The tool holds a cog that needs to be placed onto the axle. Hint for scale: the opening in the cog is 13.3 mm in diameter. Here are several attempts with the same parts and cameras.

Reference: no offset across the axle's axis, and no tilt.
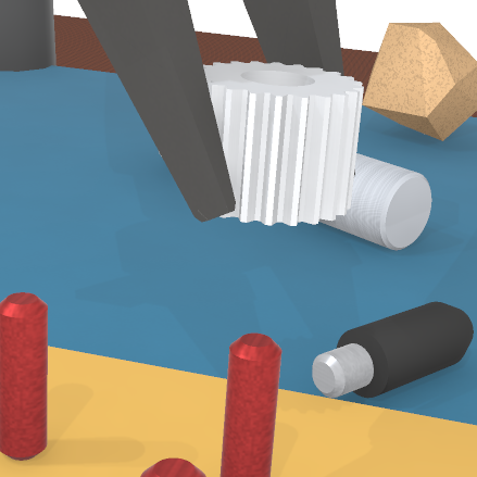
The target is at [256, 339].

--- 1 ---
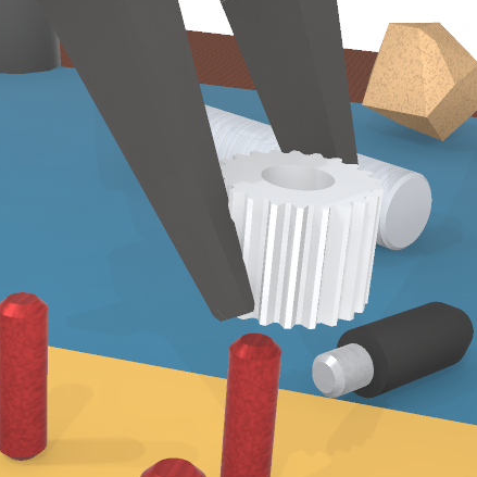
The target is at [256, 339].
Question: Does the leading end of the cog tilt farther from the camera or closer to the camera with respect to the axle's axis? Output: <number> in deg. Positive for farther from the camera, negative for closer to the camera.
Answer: 3
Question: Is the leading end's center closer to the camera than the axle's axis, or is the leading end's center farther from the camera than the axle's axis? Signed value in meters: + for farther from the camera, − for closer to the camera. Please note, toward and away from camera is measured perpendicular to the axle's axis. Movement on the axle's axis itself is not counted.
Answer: -0.0042
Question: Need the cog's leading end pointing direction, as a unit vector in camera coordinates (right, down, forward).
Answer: [-0.10, 0.92, 0.39]

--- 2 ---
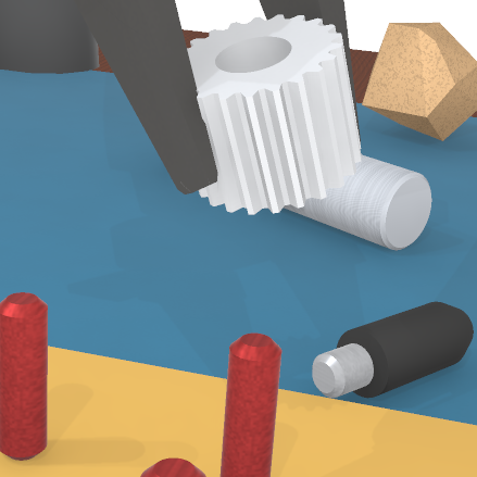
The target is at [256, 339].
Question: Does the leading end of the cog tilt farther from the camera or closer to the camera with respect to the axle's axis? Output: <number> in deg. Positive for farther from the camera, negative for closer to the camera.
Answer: 16
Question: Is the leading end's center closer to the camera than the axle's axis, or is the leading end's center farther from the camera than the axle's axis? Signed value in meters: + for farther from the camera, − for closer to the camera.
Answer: -0.0013
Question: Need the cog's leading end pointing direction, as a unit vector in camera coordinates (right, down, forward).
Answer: [0.18, 0.80, 0.57]

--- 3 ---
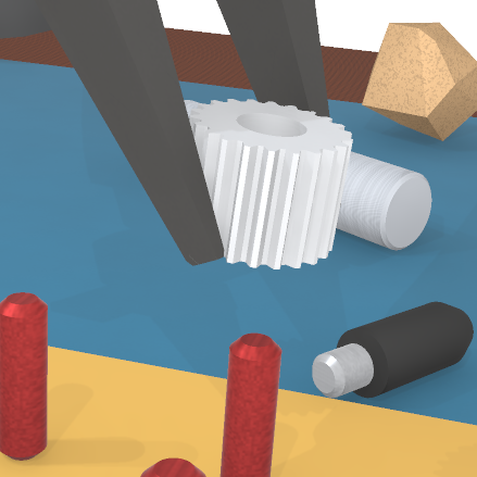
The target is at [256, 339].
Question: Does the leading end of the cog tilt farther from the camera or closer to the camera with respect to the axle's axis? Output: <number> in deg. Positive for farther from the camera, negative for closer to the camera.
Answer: 4
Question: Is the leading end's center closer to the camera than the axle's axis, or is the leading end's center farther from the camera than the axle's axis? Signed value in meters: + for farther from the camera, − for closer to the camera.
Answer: 0.0070
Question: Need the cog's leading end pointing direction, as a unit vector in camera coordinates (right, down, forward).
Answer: [-0.16, 0.90, 0.40]

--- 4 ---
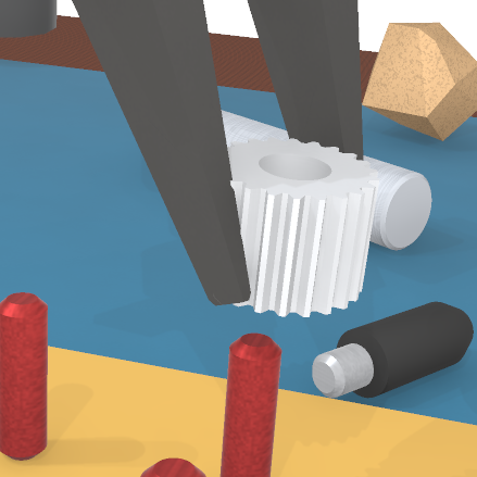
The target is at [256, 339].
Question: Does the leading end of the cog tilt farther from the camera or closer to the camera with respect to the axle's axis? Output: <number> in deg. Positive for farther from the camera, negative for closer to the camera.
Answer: 5
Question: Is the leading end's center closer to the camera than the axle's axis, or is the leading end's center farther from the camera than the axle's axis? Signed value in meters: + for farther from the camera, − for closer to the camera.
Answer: -0.0012
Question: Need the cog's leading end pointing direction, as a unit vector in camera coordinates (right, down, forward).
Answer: [-0.11, 0.90, 0.42]

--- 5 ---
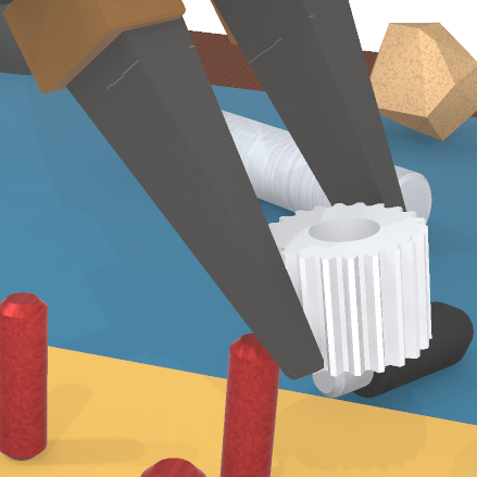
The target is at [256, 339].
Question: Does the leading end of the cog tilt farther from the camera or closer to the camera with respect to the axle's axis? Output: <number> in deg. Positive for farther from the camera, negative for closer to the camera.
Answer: 1
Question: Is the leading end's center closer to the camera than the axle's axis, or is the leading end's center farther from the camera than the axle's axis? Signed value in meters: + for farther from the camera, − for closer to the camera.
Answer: -0.0009
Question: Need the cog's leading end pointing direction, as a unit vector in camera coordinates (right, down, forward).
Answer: [0.08, 0.93, 0.35]
